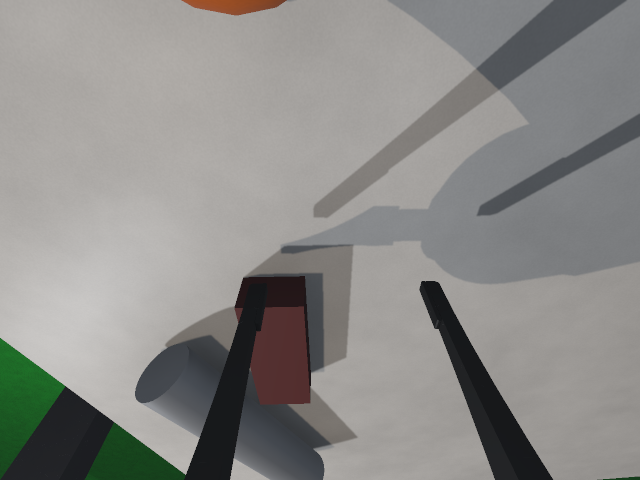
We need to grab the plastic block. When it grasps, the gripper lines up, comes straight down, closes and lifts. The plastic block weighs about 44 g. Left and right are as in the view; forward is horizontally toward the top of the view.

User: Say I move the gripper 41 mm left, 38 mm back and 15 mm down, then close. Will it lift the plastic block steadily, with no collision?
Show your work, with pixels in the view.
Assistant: Open fingertips: (199, 319) and (317, 318)
Their height above the table: 6 mm
Way in: clear.
The fingers overlap it by 14 mm from their tips.
Width at the pads: 30 mm
Once gripped, the pads press on it about 5° from head-on.
Weight: about 44 g
Center of mass: (280, 347), 18 mm horizontally from the middle of where it's gripped
The pads can hold that.
Answer: Yes.
